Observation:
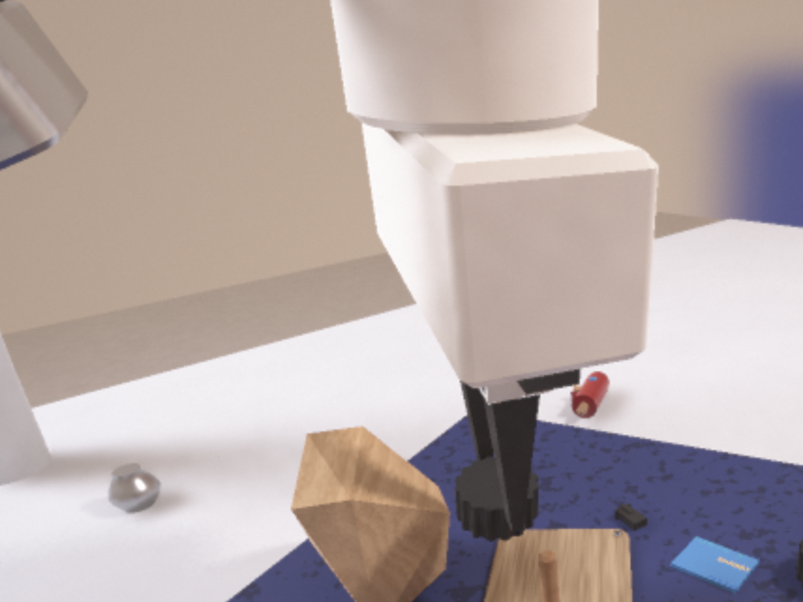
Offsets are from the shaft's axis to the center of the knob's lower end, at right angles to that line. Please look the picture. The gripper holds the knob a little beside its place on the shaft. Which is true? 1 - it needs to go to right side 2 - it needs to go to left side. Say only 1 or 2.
1
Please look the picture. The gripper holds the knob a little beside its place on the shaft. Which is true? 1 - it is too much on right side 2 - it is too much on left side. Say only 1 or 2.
2
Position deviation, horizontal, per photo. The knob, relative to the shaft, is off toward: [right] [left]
Left
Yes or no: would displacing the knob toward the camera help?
Yes
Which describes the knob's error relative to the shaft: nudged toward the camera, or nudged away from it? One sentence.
It's nudged away from the camera.
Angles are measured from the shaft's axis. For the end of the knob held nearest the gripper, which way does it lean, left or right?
right
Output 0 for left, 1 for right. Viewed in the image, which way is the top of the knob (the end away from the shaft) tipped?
1
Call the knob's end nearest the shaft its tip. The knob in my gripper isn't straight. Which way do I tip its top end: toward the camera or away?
Away from the camera.
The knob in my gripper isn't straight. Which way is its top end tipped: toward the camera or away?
Toward the camera.
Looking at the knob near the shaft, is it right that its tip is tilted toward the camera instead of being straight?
No
